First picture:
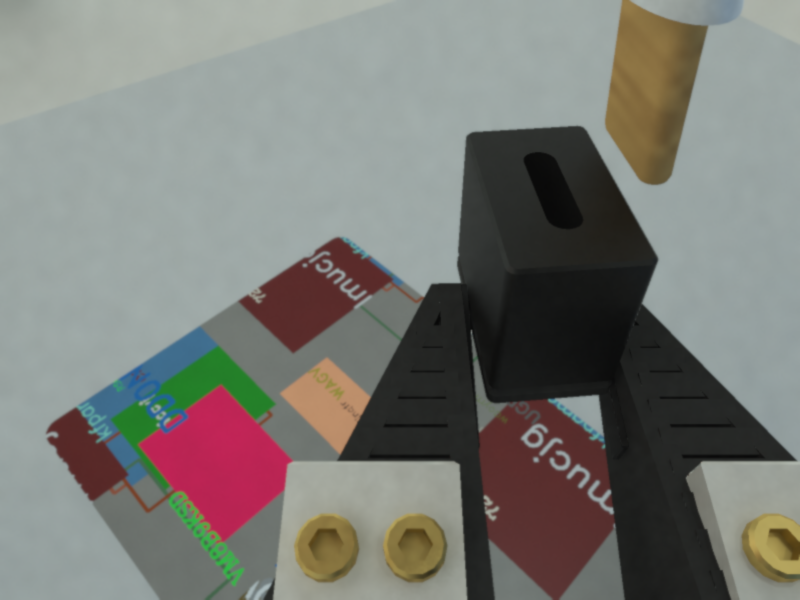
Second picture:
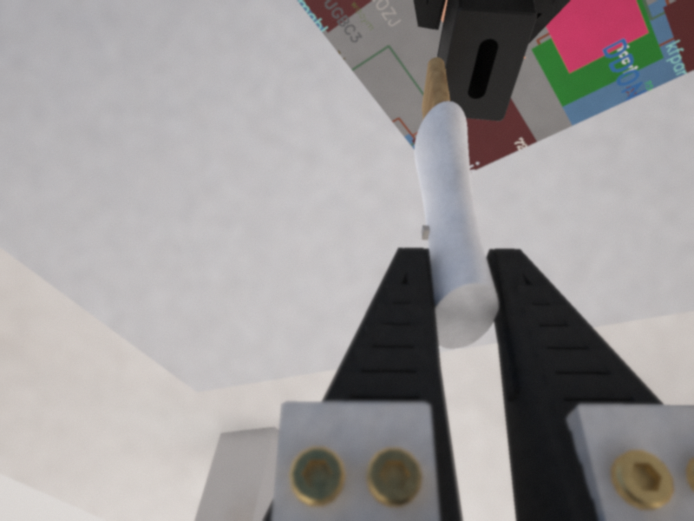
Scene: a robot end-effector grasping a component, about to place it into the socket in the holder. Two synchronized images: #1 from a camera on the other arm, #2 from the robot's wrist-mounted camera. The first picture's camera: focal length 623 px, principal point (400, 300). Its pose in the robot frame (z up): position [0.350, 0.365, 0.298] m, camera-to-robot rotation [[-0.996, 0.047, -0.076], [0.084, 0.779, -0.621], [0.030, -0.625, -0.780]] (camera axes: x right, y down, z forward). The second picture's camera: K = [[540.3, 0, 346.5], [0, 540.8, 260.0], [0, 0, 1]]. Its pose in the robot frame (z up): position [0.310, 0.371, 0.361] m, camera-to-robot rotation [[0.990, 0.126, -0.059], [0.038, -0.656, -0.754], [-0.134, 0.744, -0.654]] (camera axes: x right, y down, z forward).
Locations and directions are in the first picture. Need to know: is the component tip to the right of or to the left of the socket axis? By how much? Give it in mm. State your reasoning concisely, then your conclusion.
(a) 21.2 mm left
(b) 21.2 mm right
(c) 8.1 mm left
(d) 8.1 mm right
Tip at (635, 150), socket at (551, 187)
Gap along the axis ≈ 2.3 mm
Pushed straight in, it lands at (630, 167)
Its miss has a component of 71.7 px to the right
Scale that way ≈ 8.89 px/mm
Offset = 71.7 / 8.89 = 8.1 mm
Answer: d

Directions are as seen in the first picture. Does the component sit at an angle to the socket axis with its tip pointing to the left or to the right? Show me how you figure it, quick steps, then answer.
Tip at (635, 150)
10 mm back along its center line: (651, 68)
If it were straight, that would be at (660, 67)
The difference has a component of 8.7 px to the left
At about 10.09 px/mm, that's 8.7 / 10.09 = 0.9 mm
Its back end leans asin(0.9 / 10) = 5° that way, so its tip points to the right
Answer: Right

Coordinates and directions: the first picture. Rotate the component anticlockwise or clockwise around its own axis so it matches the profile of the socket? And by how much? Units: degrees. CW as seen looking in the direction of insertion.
Clockwise, 1°

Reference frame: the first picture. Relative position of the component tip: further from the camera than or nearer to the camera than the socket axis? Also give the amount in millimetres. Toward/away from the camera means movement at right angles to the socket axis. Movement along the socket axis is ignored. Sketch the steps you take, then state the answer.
The first picture: tip at (635, 150), socket at (551, 187)
The second picture: tip at (432, 84), socket at (482, 70)
Let g be the gap along the axis, d the offset away from the first picture's camera, and s the offset to the right in the first picture
s ≈ 8.1 mm
In the first picture it looks 5.6 mm out along the axis: 0.82 g + 0.57 d - 0.04 s = 5.6
In the second picture it looks -10.7 mm across the axis (right is positive): -0.66 d - 0.76 s = -10.7
Solving: g = 2.4 mm, d = 6.9 mm
Answer: Further, 6.9 mm
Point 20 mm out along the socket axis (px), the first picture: (586, 6)
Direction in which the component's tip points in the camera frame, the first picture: [0.11, 0.69, 0.72]
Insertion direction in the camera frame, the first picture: [0.01, 0.70, 0.72]
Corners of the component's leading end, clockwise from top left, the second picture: (428, 57), (444, 57), (435, 109), (421, 109)
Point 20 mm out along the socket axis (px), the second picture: (486, 133)
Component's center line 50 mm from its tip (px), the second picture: (457, 277)
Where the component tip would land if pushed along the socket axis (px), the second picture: (432, 78)

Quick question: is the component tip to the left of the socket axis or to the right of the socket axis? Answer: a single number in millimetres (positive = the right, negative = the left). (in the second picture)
-10.7

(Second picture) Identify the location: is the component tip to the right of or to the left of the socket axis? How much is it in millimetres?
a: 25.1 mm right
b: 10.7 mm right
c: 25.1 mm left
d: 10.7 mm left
d
